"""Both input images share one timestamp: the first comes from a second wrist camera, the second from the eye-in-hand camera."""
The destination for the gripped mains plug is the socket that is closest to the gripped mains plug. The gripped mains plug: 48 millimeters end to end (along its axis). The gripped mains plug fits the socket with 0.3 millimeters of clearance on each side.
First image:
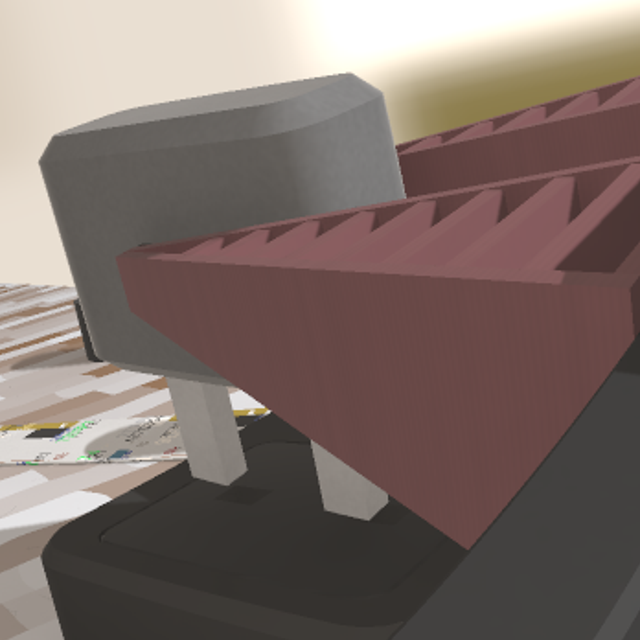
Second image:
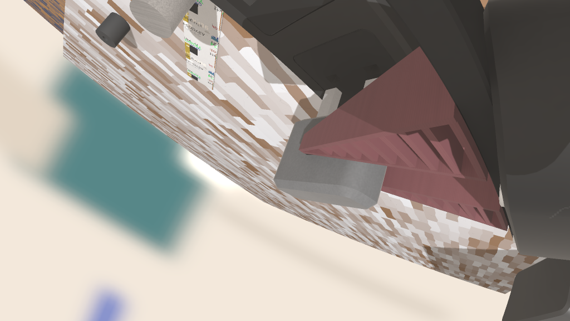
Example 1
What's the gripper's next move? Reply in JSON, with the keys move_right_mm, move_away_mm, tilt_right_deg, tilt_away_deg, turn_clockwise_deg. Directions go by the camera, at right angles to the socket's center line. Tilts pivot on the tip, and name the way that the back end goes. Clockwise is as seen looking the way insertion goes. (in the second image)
{"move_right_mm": -2.6, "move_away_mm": -2.2, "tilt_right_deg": -8, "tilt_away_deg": 0, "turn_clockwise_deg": -2}
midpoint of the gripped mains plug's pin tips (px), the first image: (284, 492)
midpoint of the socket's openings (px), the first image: (307, 504)
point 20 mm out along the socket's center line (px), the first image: (278, 352)
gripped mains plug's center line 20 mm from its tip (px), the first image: (250, 343)
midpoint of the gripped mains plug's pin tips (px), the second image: (353, 85)
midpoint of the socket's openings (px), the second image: (351, 74)
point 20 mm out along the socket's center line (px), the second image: (332, 113)
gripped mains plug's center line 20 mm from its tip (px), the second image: (340, 128)
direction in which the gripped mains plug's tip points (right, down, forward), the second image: [0.34, -0.91, 0.25]
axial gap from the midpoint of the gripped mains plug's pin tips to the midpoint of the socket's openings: 3 mm
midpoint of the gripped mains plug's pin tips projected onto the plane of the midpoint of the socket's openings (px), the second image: (356, 80)
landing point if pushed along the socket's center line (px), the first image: (289, 515)
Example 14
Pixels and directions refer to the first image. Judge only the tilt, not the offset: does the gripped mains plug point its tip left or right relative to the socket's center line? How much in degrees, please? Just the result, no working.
right, 1°
